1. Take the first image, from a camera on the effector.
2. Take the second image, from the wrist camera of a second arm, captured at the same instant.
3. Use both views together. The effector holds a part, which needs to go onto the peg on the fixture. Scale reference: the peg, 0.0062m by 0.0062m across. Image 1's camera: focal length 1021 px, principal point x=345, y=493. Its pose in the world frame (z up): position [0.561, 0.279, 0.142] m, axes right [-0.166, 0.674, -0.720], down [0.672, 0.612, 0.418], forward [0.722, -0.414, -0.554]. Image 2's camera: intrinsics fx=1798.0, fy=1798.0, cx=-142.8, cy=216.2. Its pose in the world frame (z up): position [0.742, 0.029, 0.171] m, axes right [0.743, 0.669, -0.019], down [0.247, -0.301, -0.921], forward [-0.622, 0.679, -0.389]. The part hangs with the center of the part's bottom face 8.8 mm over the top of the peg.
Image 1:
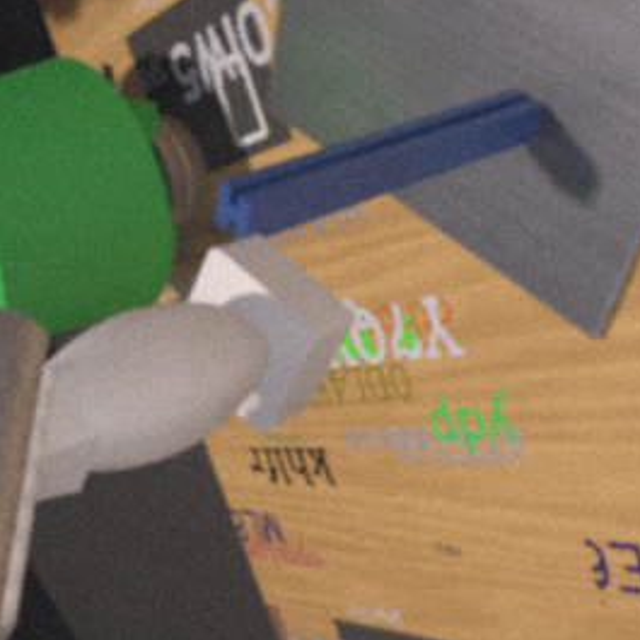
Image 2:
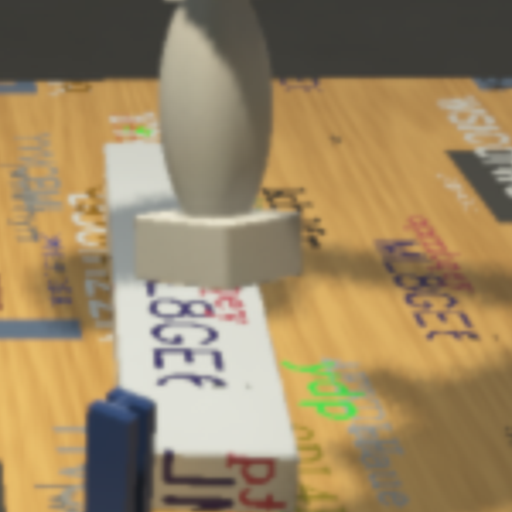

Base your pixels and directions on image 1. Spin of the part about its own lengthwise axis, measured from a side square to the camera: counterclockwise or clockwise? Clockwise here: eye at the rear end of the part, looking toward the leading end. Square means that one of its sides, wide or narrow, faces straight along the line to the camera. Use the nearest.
counterclockwise
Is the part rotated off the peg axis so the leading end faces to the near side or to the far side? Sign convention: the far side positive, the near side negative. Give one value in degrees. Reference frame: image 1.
16
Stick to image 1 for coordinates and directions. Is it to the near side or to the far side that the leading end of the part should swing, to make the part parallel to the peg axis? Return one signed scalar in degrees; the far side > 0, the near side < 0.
-16
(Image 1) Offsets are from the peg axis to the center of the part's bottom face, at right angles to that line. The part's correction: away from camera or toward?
Away from the camera.
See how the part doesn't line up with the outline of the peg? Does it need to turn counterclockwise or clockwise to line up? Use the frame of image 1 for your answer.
counterclockwise
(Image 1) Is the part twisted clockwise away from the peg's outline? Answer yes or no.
Yes
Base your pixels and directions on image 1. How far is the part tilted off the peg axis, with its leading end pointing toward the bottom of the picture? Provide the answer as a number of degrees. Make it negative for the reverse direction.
1
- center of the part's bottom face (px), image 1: x=281, y=324
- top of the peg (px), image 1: x=227, y=214
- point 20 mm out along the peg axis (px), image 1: x=94, y=259
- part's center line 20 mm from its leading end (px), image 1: x=167, y=376
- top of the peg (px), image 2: x=122, y=398
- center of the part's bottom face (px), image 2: x=218, y=277
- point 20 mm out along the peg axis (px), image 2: x=128, y=248
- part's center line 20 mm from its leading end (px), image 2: x=215, y=121
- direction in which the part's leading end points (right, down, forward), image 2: [0.04, 0.99, 0.12]
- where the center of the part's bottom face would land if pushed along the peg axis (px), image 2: x=214, y=338
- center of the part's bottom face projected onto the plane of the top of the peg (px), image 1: x=336, y=301
